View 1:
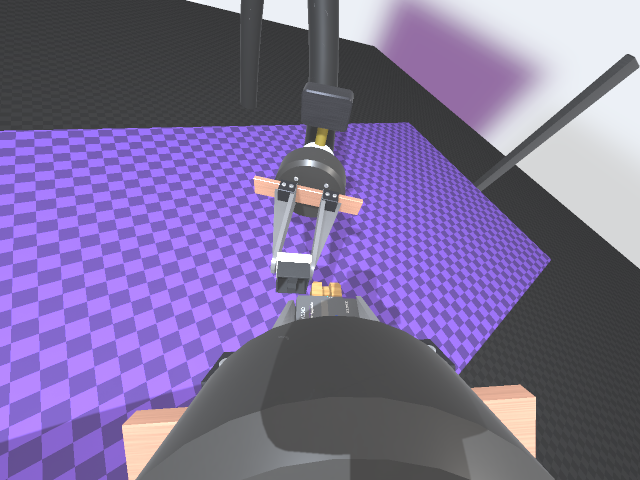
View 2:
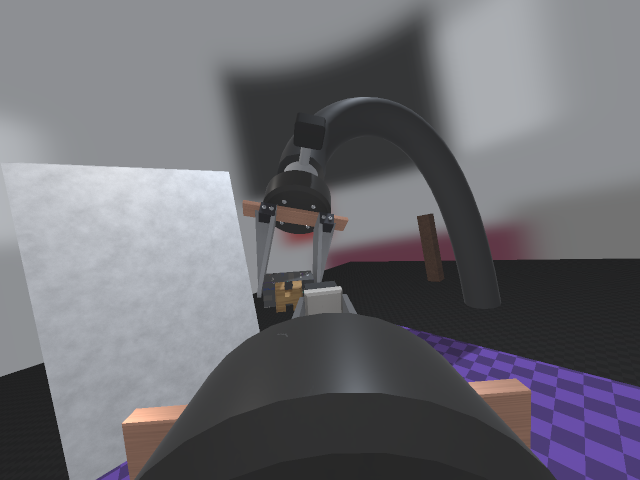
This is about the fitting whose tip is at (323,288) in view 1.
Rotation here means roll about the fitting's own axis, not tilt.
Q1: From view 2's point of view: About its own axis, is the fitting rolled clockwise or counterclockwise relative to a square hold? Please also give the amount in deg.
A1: 11° counterclockwise

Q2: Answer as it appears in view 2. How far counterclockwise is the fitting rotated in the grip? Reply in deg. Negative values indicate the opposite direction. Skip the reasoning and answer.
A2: 11

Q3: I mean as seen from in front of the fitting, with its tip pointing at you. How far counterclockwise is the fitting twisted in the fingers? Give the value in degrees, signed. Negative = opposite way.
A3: 11

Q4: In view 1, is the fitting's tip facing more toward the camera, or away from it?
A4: away
